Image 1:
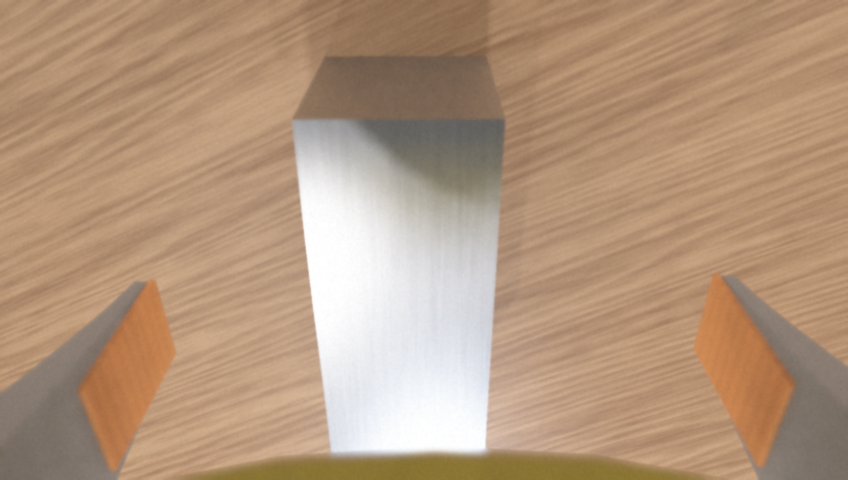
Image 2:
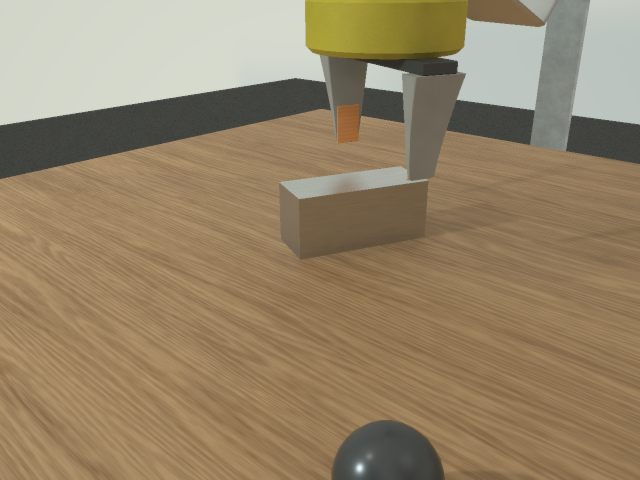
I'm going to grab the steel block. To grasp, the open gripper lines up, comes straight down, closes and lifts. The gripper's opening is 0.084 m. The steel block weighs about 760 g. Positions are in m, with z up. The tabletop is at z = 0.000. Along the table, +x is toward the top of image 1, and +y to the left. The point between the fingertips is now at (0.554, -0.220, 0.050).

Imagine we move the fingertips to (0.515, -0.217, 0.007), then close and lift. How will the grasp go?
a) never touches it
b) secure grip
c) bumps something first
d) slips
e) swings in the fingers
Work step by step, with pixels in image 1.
Open fingertips: (248, 335) and (588, 332)
Their height above the table: 0.007 m
Way in: clear.
The fingers overlap it by 0.029 m from their tips.
Width at the pads: 0.032 m
Once gripped, the pads press on it head-on.
Weight: about 760 g
Center of mass: (407, 274), 0.025 m horizontally from the middle of where it's gripped
The pads can hold that.
Answer: b

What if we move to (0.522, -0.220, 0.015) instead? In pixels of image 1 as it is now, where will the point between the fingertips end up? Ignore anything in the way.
(430, 332)

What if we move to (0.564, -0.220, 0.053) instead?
(433, 275)
